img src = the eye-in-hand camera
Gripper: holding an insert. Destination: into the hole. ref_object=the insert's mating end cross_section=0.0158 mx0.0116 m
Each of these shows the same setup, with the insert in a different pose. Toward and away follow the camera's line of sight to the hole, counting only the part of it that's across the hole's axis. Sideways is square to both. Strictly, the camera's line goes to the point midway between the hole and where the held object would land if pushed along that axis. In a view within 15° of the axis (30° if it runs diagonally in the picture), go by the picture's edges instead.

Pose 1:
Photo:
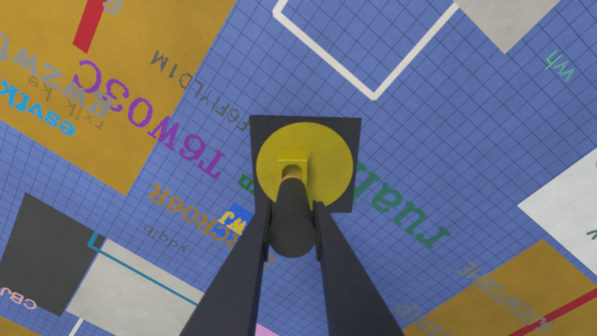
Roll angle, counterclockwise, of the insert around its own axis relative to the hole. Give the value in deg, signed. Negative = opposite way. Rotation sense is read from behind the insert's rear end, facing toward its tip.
0
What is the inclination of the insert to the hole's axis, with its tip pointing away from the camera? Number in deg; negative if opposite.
0
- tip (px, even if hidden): [292, 185]
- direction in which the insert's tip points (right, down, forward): [-0.02, -0.42, 0.91]
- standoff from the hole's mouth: 11 mm

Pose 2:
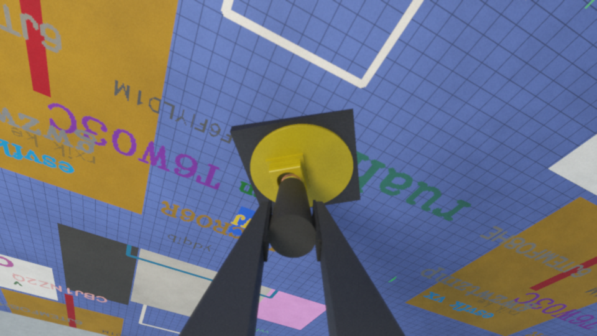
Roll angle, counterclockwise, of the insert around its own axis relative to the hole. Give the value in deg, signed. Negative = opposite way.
3
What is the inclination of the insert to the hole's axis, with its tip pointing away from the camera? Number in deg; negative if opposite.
13
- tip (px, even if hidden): [292, 185]
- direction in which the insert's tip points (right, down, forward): [-0.02, -0.42, 0.91]
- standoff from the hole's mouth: 2 mm

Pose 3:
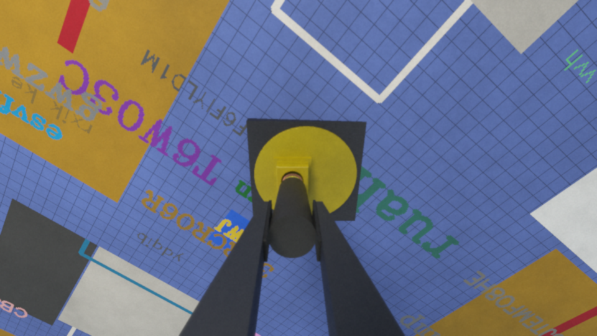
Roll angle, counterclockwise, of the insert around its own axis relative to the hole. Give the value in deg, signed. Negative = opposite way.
0
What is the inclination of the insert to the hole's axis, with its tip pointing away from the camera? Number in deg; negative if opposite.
0
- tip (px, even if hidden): [292, 185]
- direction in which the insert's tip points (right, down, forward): [-0.02, -0.42, 0.91]
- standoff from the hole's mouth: 0 mm

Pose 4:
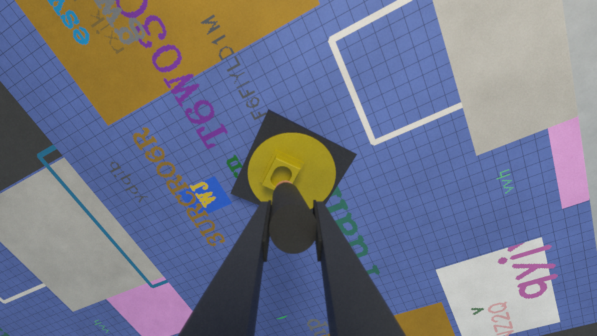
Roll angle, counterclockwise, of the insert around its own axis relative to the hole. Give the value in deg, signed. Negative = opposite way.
37
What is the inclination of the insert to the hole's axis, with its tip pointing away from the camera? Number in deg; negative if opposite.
11
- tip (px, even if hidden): [285, 192]
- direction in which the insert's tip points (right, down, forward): [-0.12, -0.24, 0.96]
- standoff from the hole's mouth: 26 mm

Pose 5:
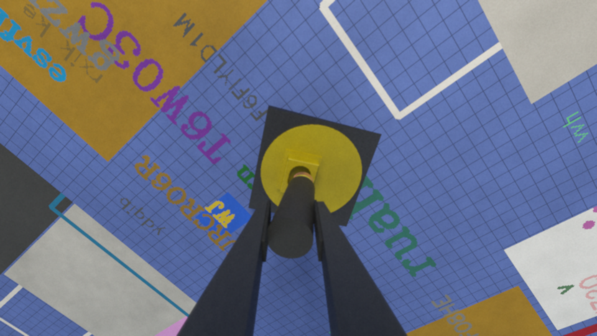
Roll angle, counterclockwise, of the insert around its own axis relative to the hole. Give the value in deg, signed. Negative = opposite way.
3
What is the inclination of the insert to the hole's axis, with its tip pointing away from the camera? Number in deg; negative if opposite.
-3
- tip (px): [302, 183]
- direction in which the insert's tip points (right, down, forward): [0.13, -0.47, 0.88]
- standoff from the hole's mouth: 3 mm

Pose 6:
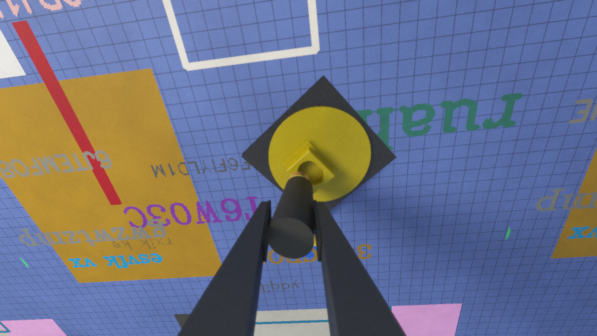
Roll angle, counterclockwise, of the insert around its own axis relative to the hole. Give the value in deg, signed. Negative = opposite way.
-30
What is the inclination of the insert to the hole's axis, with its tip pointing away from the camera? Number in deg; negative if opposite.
-3
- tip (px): [300, 183]
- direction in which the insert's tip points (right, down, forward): [0.10, -0.46, 0.88]
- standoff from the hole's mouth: 5 mm

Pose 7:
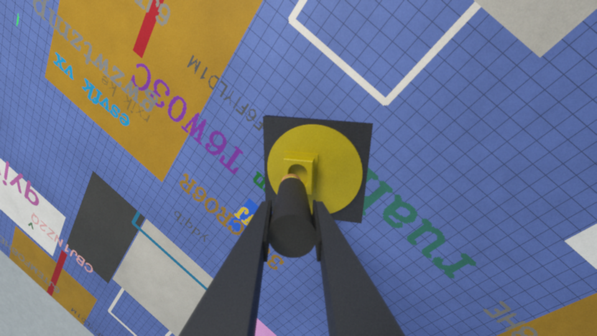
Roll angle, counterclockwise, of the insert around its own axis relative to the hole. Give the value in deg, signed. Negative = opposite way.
14
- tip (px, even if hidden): [292, 185]
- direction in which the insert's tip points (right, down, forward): [-0.02, -0.42, 0.91]
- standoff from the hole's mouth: 13 mm
